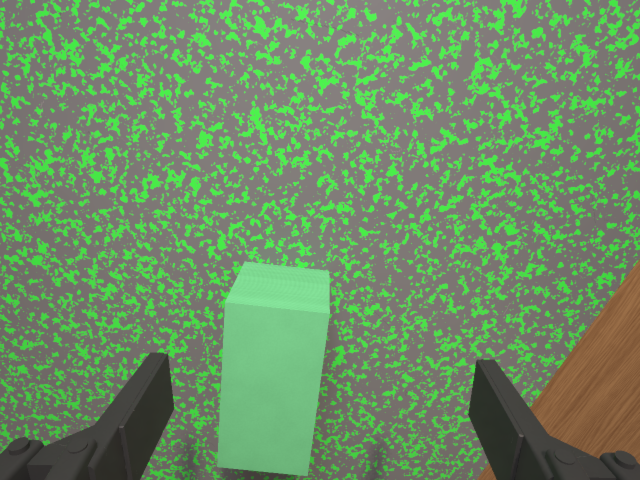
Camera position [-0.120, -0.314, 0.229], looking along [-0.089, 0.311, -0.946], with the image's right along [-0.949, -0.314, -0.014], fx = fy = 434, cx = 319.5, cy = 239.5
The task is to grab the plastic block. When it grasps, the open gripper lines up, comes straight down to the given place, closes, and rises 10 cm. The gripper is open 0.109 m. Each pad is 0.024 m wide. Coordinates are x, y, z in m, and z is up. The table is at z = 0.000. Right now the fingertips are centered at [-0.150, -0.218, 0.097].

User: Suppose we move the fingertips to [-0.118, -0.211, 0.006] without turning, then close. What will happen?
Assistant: It's held firmly, and lifts cleanly.

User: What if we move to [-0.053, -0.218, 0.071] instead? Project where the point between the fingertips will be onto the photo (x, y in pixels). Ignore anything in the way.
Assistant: [89, 277]

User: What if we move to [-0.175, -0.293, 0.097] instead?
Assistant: [471, 218]

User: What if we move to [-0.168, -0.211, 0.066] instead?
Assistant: [355, 364]

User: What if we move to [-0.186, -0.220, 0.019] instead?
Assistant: [387, 307]

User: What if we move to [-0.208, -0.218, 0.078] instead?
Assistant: [452, 393]

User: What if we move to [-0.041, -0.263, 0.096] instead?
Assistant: [31, 172]

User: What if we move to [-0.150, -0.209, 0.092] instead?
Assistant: [313, 394]
